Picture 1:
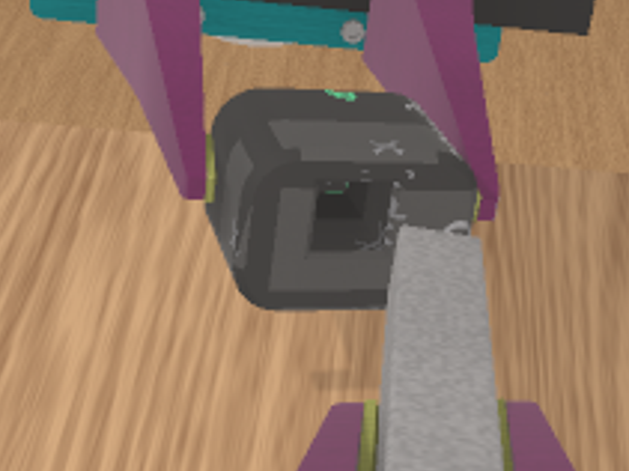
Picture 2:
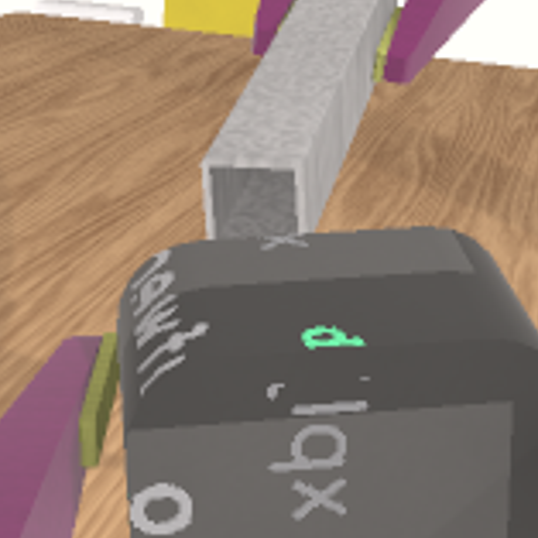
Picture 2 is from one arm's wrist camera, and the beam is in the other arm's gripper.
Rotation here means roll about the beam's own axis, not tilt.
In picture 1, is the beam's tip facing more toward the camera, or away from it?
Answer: Away

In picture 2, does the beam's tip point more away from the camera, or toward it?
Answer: Toward

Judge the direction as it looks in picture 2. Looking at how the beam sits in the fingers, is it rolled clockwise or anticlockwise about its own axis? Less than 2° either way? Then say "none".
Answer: Anticlockwise
